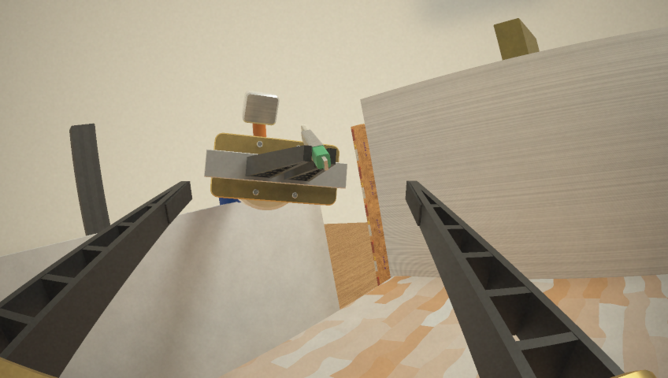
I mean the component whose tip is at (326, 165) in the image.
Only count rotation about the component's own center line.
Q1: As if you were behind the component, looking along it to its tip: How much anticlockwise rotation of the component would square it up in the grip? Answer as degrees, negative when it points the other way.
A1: 18

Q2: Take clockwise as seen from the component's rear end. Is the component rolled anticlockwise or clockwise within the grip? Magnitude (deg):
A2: 18° clockwise
